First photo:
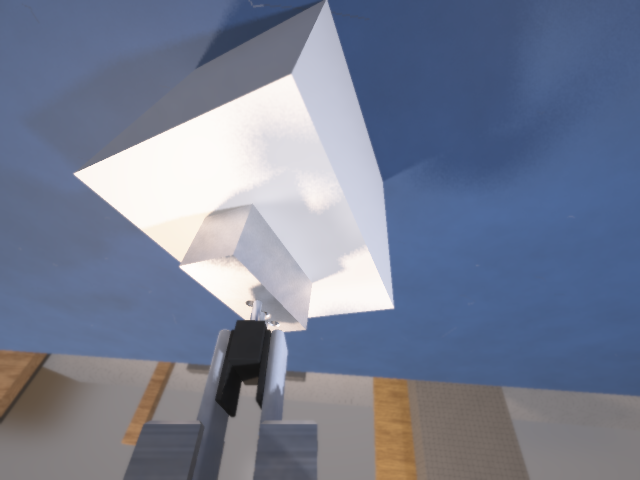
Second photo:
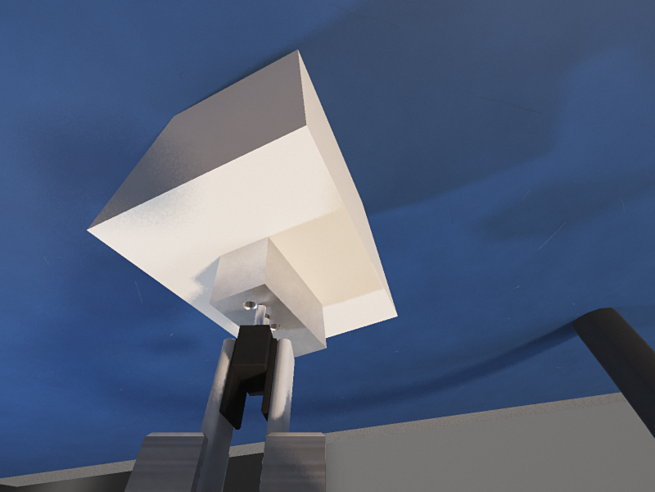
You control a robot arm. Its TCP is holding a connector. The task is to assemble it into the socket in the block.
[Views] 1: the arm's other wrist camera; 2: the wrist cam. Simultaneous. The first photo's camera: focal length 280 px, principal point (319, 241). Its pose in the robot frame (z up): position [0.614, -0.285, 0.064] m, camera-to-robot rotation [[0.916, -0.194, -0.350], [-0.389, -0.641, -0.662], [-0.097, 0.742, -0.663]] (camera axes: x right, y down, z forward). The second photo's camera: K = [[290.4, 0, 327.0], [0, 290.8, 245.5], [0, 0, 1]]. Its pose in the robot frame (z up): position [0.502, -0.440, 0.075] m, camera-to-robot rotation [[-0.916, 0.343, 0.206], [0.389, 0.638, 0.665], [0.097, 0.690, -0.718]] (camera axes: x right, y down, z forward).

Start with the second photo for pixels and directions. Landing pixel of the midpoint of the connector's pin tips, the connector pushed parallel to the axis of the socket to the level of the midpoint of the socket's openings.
(265, 318)

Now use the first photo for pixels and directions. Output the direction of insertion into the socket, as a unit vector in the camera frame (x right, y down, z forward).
[0.10, -0.74, 0.66]

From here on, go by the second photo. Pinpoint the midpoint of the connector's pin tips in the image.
(265, 319)

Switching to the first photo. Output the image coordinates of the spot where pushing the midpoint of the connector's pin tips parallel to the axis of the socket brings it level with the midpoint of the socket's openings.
(261, 312)

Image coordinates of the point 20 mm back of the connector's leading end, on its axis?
(251, 369)

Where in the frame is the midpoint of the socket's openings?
(263, 314)

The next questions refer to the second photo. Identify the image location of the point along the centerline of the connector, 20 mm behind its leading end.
(256, 377)

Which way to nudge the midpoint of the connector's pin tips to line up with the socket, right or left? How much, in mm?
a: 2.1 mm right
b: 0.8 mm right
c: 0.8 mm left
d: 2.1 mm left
c

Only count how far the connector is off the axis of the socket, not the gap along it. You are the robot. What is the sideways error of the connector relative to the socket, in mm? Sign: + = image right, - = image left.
+0.8 mm

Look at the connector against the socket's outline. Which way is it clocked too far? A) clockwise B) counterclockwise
A

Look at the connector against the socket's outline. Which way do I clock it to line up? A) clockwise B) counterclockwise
B

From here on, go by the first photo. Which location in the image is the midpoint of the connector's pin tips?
(261, 313)

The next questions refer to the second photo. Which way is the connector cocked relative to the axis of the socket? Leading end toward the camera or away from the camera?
Toward

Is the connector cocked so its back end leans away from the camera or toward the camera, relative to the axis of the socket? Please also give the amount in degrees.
Away, 2 degrees

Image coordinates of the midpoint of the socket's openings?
(262, 317)

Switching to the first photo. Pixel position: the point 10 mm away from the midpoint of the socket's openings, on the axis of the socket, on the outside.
(257, 340)

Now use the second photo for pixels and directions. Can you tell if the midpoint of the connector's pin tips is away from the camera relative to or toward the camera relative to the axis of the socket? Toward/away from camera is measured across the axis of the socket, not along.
Away

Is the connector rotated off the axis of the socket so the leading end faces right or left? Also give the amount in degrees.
Right, 4 degrees
